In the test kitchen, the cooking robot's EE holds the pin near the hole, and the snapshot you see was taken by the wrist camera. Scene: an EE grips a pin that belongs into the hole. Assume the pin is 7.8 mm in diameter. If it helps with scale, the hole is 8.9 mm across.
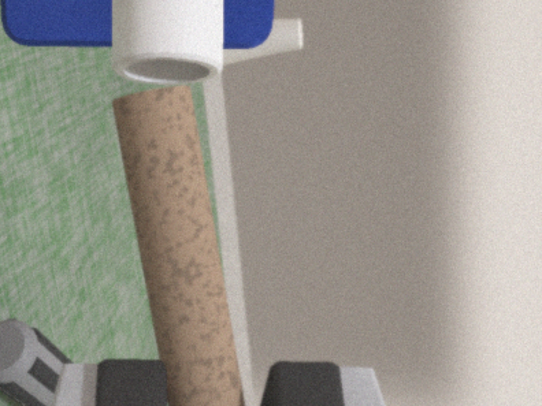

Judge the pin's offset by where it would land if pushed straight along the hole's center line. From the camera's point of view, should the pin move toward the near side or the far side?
Toward the far side.
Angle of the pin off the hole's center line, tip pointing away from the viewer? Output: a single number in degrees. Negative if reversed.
-7
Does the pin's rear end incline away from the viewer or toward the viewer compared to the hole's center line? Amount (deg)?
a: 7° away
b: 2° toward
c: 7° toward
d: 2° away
a
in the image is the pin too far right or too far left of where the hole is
too far left
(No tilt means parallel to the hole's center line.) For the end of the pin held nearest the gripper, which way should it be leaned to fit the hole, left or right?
left
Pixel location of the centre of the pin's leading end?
(150, 94)
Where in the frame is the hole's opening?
(166, 71)
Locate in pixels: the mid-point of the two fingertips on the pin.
(214, 392)
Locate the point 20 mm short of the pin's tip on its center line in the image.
(186, 294)
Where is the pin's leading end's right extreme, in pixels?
(190, 87)
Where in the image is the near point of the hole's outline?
(167, 60)
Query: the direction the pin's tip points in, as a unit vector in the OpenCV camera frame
[-0.18, -0.98, -0.12]
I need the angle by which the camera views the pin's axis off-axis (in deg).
84
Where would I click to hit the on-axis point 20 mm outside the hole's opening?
(164, 265)
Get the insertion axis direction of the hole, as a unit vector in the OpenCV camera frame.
[0.01, -1.00, 0.01]
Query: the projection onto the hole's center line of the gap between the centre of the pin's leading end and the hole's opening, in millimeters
3.4
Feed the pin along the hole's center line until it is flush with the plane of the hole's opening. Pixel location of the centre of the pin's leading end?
(151, 59)
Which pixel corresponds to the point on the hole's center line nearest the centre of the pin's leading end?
(166, 104)
